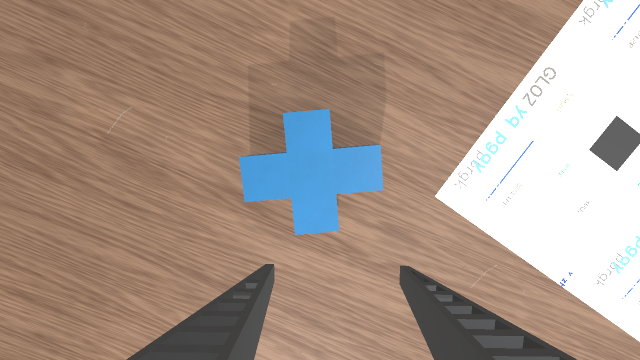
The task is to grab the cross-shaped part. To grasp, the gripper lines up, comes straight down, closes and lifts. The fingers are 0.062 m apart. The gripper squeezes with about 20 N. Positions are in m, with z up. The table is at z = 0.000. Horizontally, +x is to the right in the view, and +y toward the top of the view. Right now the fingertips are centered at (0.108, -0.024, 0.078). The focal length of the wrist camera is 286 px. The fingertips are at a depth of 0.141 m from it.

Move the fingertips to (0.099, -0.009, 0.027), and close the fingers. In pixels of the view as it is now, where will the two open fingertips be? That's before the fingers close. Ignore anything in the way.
(271, 215) and (364, 216)

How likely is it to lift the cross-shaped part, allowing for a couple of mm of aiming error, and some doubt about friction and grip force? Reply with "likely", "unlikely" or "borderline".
borderline

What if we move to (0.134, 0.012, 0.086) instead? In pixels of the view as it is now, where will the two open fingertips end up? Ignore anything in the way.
(327, 204) and (466, 206)

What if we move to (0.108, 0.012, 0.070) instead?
(275, 197) and (398, 199)

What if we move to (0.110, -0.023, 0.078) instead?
(278, 269) and (403, 271)

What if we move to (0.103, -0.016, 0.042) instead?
(273, 234) and (374, 235)

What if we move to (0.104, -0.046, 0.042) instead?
(277, 279) and (375, 281)

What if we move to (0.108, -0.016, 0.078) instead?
(273, 257) and (400, 258)

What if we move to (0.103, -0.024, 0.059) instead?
(269, 257) and (381, 259)
